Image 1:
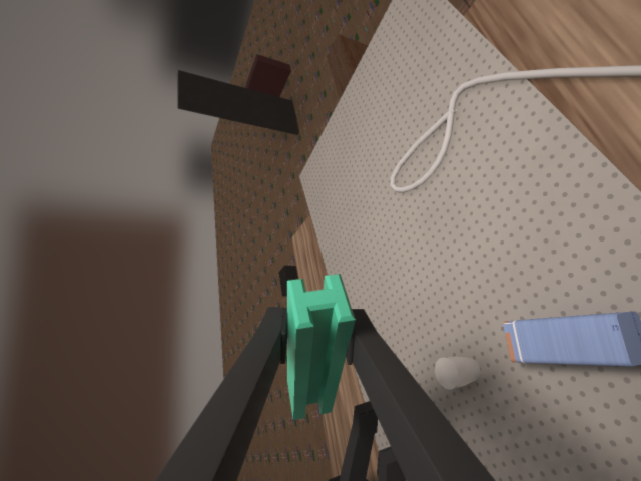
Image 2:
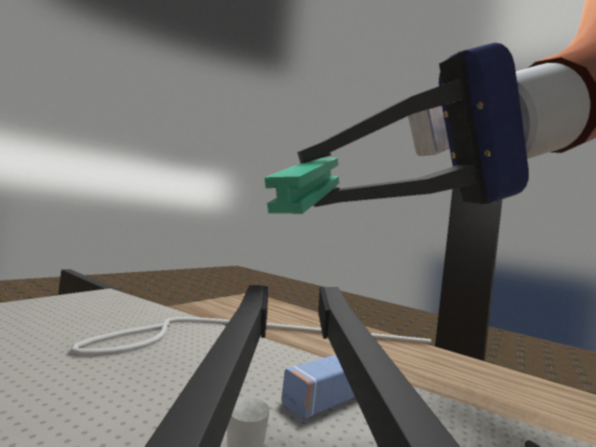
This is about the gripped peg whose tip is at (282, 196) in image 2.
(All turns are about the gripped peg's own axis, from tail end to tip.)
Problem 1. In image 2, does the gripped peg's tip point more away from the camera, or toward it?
Toward
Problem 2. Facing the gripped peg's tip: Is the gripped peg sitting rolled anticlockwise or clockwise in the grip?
Clockwise
